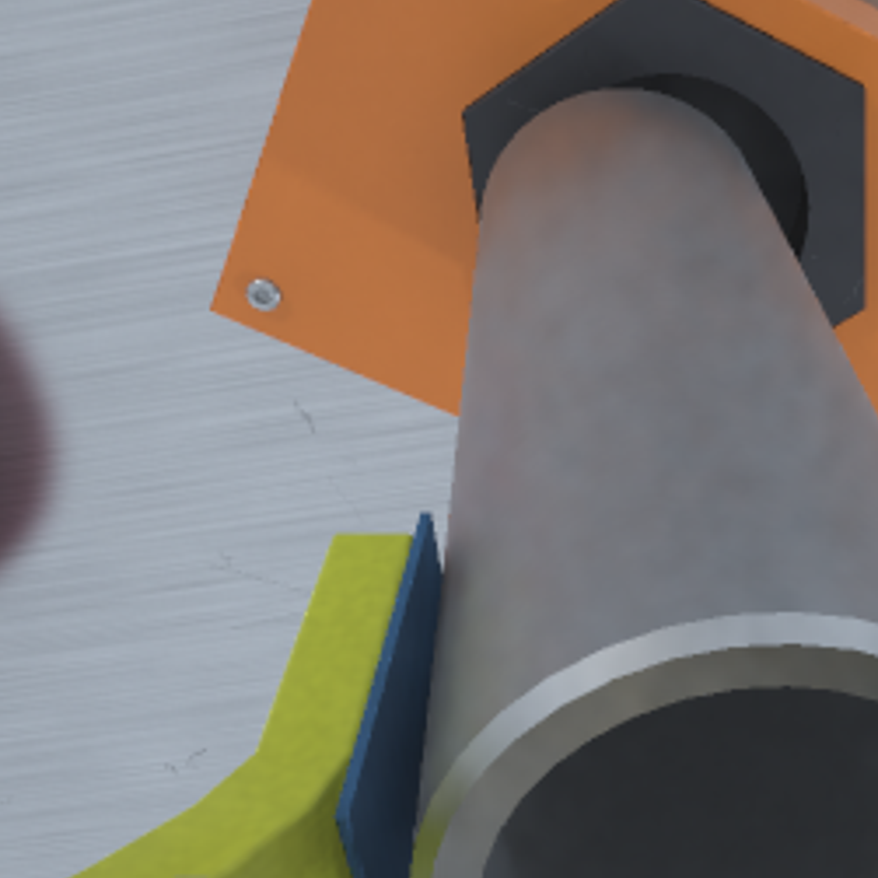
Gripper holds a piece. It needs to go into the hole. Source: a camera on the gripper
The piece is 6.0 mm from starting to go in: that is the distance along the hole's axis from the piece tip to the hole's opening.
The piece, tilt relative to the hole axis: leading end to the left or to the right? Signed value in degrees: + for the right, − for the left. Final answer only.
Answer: -7
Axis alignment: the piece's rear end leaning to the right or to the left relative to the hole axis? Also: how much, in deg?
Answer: Right, 7°
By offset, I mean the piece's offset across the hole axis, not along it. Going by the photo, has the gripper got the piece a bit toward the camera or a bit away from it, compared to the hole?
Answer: A bit away from the camera, 0.9 mm.
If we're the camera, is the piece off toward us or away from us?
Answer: away from us
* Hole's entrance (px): (671, 215)
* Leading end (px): (622, 231)
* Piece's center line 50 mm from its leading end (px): (661, 433)
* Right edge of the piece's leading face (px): (759, 248)
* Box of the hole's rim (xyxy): [533, 74, 808, 342]
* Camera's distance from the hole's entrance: 15.6 cm
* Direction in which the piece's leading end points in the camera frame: [-0.12, -0.49, 0.86]
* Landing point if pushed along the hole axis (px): (625, 215)
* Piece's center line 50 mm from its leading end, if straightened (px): (583, 433)
